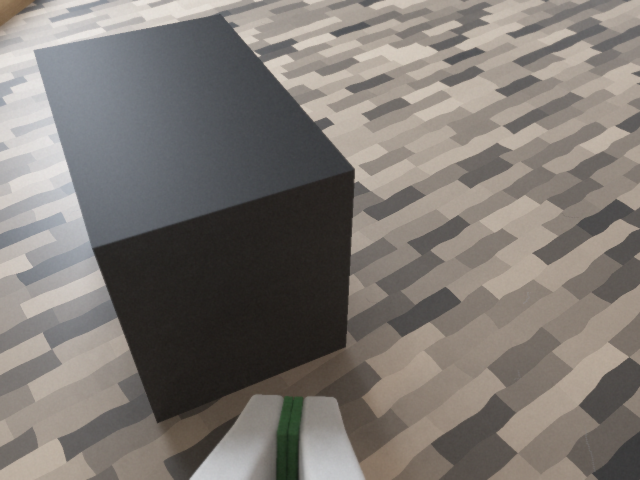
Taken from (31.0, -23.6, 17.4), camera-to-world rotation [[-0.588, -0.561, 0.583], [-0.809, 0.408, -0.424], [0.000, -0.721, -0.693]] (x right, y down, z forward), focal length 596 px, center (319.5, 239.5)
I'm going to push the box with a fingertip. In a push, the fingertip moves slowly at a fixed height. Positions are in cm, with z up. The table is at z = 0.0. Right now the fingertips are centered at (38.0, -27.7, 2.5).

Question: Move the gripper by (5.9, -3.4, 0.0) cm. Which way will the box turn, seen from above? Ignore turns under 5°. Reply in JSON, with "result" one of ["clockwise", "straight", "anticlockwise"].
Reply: {"result": "anticlockwise"}

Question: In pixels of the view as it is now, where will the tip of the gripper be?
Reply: (277, 253)

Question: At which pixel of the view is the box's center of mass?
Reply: (191, 200)
